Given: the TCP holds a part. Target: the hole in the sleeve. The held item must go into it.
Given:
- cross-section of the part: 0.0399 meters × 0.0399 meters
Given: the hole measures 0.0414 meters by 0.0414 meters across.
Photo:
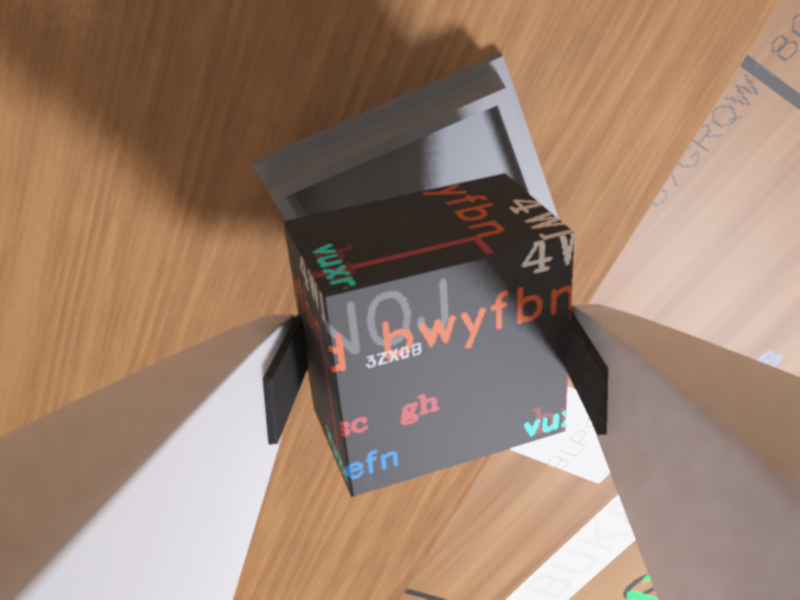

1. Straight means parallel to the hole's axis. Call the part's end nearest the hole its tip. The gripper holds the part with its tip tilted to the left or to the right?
The tip is tilted to the left.
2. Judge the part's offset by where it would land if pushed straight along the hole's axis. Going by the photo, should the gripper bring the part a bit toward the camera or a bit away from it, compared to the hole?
A bit toward the camera, 1.3 mm.
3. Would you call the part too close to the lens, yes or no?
No
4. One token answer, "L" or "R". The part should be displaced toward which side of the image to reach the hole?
R
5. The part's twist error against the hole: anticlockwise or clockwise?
The twist error is clockwise.
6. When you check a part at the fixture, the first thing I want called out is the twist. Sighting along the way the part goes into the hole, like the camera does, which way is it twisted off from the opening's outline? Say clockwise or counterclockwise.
clockwise
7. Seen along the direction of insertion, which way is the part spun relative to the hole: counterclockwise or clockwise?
It's spun clockwise.
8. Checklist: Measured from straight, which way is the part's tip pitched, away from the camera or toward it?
The tip is pitched 3° away from the camera.
